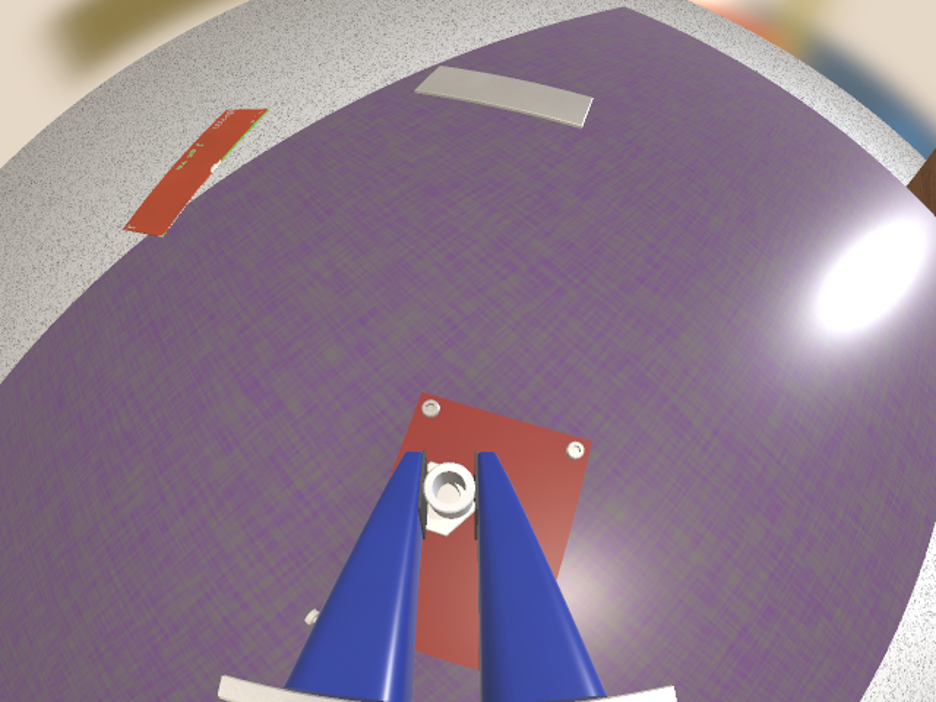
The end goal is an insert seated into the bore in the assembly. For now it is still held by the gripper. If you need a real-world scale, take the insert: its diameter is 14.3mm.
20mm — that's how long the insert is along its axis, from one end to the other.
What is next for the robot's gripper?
Move the insert 5 mm to the left and 1 mm toward the top of the picture. Then guide it straight in.
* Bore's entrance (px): (438, 498)
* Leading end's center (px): (451, 496)
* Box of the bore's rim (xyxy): [416, 476, 460, 519]
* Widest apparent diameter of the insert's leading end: 45 px
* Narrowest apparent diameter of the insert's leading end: 43 px
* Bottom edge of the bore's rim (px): (438, 520)
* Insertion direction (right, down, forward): [0.00, 0.45, 0.89]
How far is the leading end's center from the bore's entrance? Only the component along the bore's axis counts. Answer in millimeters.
Hard to tell when looking along the axis: probably 0 to 12 mm. A side view would settle it.
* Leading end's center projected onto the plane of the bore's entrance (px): (452, 500)
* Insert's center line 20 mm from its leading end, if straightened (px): (448, 487)
